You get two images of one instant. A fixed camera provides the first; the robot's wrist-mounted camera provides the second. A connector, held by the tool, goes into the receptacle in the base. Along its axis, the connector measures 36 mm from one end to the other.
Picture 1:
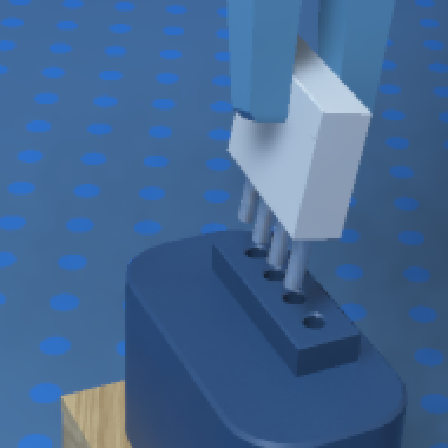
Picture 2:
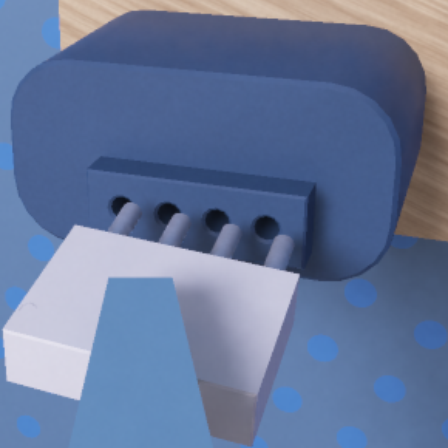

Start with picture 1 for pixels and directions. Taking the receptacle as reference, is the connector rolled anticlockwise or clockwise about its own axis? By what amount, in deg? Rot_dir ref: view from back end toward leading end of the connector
5 degrees clockwise

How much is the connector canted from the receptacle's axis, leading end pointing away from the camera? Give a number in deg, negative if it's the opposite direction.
-5

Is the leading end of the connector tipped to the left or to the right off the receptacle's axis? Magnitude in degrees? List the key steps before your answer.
Leading end at x=268, y=251
30 mm back along its center line: x=302, y=102
If it were straight, that would be at x=276, y=105
The difference has a component of 25.6 px to the right
At about 5.79 px/mm, that's 25.6 / 5.79 = 4.4 mm
Its back end leans asin(4.4 / 30) = 8° that way, so its leading end points to the left
Answer: 8 degrees left

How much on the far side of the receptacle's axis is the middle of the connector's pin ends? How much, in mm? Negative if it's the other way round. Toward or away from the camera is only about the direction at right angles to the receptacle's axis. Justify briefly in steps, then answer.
Picture 1: leading end at x=268, y=251, receptacle at x=284, y=284
Picture 2: leading end at x=206, y=226, receptacle at x=192, y=219
Let g be the gap along the axis, d the offset away from picture 1's camera, and s the offset to the right in picture 1
s ≈ -3.3 mm
In picture 1 it looks 5.9 mm out along the axis: 0.83 g + 0.56 d = 5.9
In picture 2 it looks 2.5 mm across the axis (right is positive): 1.0 d + 0.09 s = 2.5
Solving: g = 5.2 mm, d = 2.8 mm
Answer: +2.8
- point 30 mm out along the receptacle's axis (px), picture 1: x=293, y=141
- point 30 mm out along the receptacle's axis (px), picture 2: x=124, y=308
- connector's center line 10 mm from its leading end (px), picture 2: x=187, y=265
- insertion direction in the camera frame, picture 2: [0.35, -0.36, 0.86]
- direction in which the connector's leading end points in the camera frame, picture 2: [0.33, -0.52, 0.79]
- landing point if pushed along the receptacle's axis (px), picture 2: x=216, y=213
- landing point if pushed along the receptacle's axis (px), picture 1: x=266, y=275

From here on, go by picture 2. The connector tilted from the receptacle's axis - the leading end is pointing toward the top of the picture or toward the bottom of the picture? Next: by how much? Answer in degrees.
10 degrees up

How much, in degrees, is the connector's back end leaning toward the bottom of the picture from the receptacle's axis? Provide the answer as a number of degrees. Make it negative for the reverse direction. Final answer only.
+10

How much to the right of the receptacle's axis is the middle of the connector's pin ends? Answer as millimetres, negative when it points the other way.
+3.9

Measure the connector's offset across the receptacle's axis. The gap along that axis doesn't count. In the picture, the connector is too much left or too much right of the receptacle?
Too much right

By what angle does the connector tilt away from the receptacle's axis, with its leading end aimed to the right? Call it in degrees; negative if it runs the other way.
0
